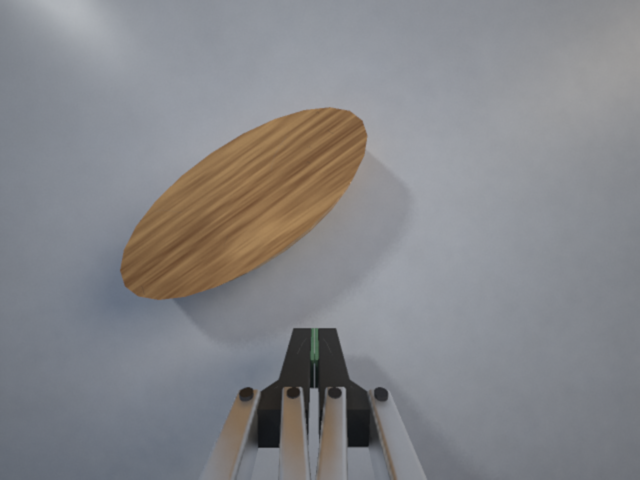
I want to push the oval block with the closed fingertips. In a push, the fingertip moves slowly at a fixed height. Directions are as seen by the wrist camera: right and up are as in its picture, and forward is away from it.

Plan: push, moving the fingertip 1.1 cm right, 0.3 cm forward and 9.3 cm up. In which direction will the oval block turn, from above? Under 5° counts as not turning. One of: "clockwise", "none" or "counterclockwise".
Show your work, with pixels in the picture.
The push goes from [314, 340] to [335, 163].
In the picture, it goes mostly up.
The center of mass is at [251, 205].
The push's line passes right of the center of mass.
Pushing up, right of the center of mass, turns it counterclockwise.
Answer: counterclockwise

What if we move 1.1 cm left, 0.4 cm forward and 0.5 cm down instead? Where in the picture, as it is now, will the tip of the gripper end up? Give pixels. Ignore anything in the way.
[293, 347]
